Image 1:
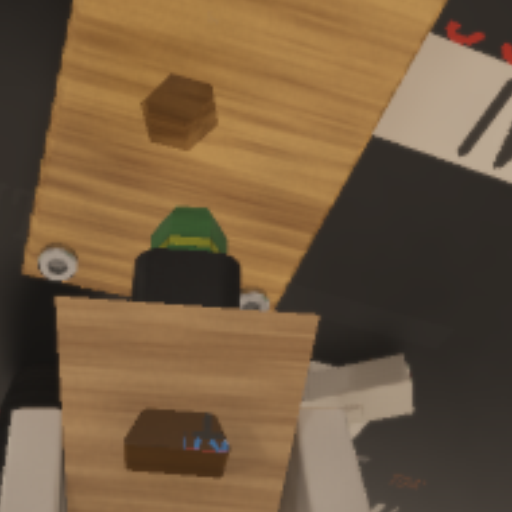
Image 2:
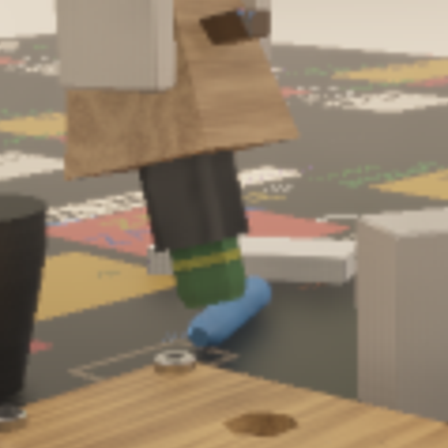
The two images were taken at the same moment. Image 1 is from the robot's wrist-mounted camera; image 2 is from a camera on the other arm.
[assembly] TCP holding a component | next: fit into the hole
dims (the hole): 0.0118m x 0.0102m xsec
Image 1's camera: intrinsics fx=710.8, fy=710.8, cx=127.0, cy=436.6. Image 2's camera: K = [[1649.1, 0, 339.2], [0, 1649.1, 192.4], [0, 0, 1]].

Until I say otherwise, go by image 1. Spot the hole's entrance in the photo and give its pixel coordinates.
[179, 114]
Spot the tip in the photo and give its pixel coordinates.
[190, 225]
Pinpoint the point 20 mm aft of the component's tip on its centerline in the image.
[180, 352]
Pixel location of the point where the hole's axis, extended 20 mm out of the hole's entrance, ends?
[187, 192]
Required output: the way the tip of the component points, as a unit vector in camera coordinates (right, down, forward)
[0.09, -0.90, 0.42]
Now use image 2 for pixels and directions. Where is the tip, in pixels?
[215, 303]
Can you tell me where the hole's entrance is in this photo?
[260, 424]
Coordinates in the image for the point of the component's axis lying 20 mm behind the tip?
[188, 167]
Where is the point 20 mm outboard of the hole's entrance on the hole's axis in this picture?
[258, 290]
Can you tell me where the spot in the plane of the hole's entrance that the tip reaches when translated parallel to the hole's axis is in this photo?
[218, 420]
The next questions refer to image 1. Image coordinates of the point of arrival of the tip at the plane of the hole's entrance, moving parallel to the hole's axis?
[183, 156]
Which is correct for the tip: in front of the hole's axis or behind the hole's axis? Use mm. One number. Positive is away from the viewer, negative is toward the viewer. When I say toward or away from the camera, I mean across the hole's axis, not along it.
6.5
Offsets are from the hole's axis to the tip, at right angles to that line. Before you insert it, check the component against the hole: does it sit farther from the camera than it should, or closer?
Farther
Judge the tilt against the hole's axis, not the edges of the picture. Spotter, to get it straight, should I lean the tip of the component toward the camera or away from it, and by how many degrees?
Away from the camera, 13°
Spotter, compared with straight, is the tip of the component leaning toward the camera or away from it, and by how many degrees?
Toward the camera, 13°
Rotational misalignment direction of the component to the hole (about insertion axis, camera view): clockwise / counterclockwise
counterclockwise
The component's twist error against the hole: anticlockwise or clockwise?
The twist error is anticlockwise.
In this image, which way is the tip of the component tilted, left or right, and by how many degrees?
Right, 7 degrees
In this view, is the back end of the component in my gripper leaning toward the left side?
Yes
